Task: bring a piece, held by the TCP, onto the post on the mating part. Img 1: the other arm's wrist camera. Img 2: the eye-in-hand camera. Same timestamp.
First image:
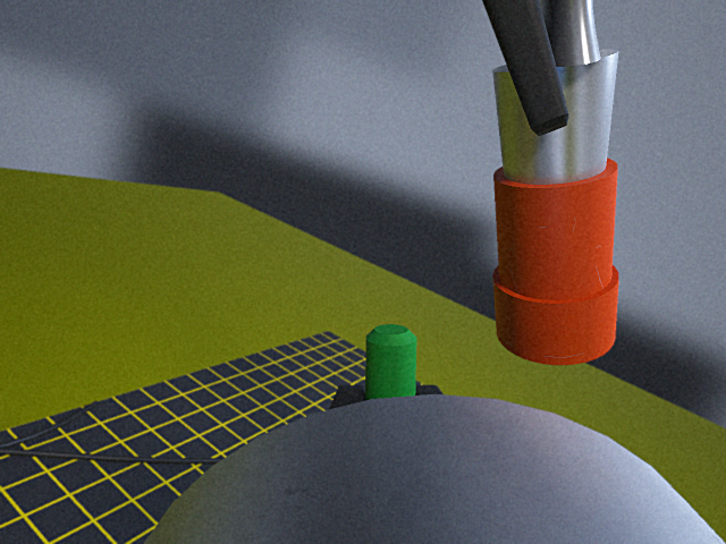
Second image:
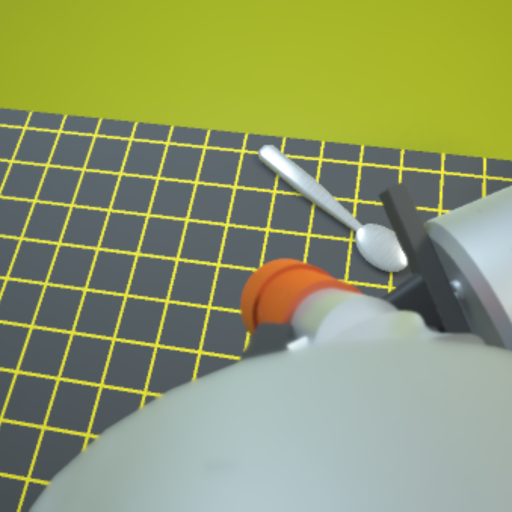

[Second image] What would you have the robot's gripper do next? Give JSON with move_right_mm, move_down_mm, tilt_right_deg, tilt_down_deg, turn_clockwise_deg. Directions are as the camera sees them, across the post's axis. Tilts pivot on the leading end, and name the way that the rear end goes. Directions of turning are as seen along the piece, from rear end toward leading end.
{"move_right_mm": 0.1, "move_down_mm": 34.5, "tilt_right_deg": -18, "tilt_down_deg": -4, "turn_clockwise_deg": 0}
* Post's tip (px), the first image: (391, 329)
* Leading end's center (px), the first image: (553, 332)
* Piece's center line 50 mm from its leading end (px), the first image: (552, 70)
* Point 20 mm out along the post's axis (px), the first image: (392, 243)
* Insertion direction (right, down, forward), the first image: [0.00, 0.98, 0.19]
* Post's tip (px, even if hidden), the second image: (284, 446)
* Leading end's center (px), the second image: (284, 303)
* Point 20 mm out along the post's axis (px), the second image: (281, 475)
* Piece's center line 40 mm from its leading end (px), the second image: (340, 337)
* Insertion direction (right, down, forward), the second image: [0.02, 0.15, 0.99]
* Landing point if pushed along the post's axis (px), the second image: (284, 302)
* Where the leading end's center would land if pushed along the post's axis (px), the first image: (551, 348)
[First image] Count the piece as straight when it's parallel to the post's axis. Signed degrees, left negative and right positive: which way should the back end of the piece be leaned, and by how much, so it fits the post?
+6°
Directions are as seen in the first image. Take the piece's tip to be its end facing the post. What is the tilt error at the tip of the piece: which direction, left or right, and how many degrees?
Right, 6°
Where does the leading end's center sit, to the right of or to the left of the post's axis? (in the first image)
Right
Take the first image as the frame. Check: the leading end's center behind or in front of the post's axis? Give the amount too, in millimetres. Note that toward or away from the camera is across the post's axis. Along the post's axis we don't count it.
In front, 5 mm
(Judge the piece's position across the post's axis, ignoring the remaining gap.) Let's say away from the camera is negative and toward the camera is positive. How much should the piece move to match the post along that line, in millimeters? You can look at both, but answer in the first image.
-5 mm
